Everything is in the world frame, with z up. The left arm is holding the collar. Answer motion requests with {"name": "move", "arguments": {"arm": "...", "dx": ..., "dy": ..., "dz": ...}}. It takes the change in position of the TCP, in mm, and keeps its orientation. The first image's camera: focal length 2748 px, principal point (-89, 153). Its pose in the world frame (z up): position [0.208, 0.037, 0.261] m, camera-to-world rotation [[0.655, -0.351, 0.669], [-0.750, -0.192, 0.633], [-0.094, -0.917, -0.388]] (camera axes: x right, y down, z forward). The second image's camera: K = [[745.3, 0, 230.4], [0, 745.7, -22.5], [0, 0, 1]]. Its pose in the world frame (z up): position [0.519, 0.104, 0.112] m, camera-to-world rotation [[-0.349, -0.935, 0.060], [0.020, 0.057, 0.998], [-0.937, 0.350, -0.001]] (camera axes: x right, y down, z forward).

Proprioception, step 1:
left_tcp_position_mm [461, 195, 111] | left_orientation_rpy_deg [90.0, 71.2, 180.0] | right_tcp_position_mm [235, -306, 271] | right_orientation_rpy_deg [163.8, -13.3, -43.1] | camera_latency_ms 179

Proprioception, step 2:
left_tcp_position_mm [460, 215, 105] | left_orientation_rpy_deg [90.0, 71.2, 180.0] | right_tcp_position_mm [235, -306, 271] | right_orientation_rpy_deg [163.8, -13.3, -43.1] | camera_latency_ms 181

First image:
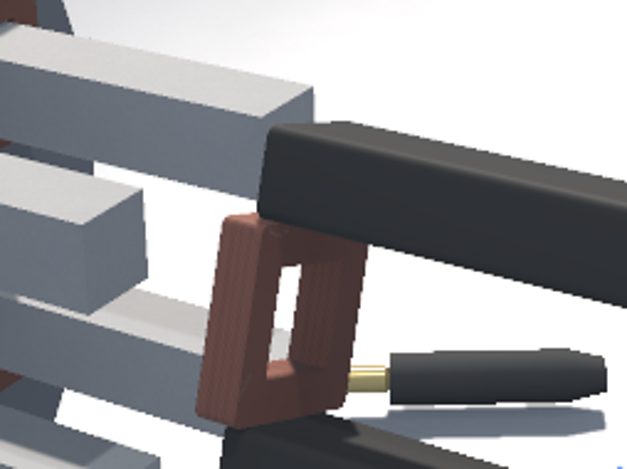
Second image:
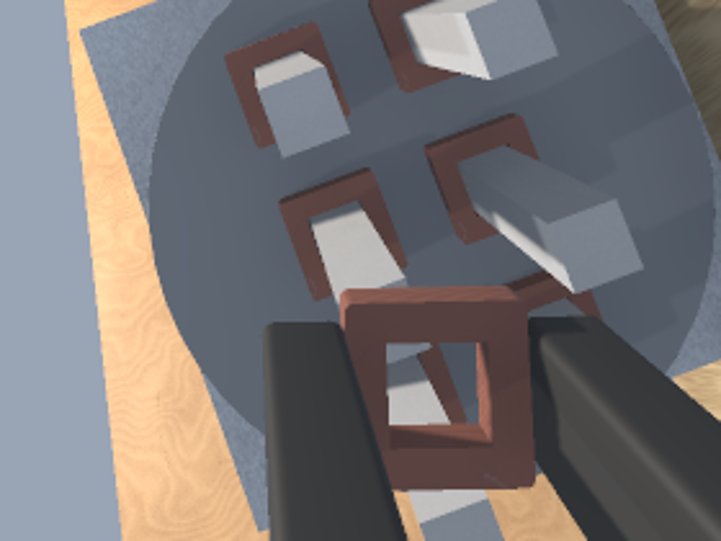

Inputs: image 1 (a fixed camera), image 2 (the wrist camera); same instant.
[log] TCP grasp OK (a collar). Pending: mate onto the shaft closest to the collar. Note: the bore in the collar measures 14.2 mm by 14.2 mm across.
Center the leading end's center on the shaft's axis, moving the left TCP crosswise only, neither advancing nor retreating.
{"name": "move", "arguments": {"arm": "left", "dx": -1, "dy": 0, "dz": 3}}
